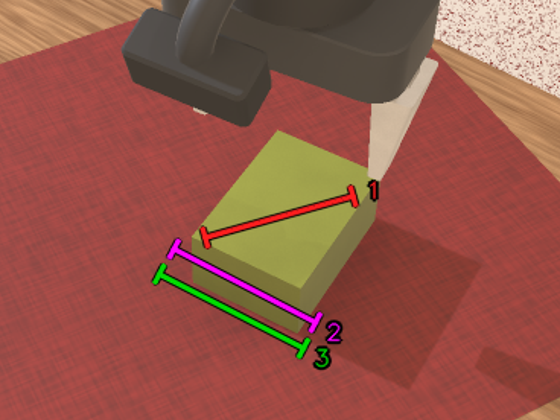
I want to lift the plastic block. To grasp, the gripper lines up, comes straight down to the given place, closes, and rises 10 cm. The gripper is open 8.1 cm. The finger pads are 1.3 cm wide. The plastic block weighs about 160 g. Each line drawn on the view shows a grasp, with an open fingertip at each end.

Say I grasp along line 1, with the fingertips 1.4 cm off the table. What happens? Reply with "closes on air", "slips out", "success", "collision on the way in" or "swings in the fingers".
collision on the way in
